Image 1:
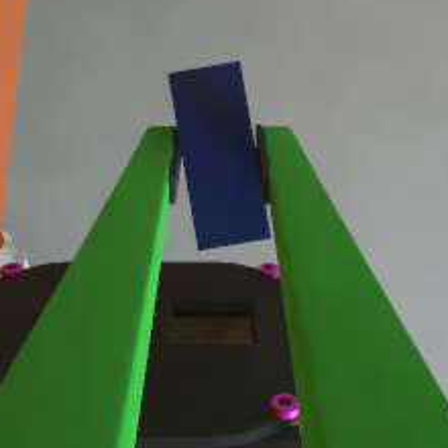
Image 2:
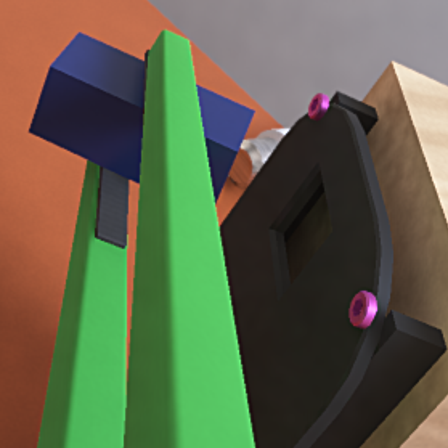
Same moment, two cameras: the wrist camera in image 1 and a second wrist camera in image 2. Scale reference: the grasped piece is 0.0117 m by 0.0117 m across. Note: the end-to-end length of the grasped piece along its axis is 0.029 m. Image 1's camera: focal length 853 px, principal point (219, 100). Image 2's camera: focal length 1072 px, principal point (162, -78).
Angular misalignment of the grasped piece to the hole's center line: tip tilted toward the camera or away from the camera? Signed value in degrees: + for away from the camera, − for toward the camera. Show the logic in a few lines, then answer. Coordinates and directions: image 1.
If it were straight, the grasped piece would be seen about 65° from end-on
It's seen about 83° from end-on
Its rear end leans 83 - 65 = 18° away from the camera, so its tip points toward the camera
=> -18

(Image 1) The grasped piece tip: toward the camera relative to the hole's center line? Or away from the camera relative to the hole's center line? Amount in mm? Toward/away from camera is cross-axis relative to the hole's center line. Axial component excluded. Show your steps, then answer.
Image 1: tip at (234, 240), hole at (210, 319)
Image 2: tip at (233, 163), hole at (298, 229)
Let g be the gap along the axis, d the offset away from image 1's camera, and s the offset to the right in image 1
s ≈ 4.0 mm
In image 1 it looks 12.7 mm out along the axis: 0.87 g + 0.5 d - 0.01 s = 12.7
In image 2 it looks -5.1 mm across the axis (down is positive): -0.59 d - 0.81 s = -5.1
Solving: g = 12.8 mm, d = 3.2 mm
=> Away, 3.2 mm

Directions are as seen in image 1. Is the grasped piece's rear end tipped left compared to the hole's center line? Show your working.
Tip at (234, 240)
20 mm back along its center line: (214, 120)
If it were straight, that would be at (235, 124)
The difference has a component of 21.3 px left
At about 6.16 px/mm, that's 21.3 / 6.16 = 3.5 mm
Its rear end leans asin(3.5 / 20) = 10° that way, so its tip points right
=> Yes
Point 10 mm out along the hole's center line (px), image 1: (210, 264)
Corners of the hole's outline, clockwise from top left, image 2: (316, 167), (329, 230), (279, 294), (271, 228)
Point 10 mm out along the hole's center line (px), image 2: (238, 204)
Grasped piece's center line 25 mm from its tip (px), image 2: (76, 91)
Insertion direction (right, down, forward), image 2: [0.89, 0.42, 0.21]
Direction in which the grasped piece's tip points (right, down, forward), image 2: [0.91, 0.39, -0.15]
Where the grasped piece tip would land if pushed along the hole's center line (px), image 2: (310, 195)
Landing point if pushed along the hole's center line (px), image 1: (234, 310)
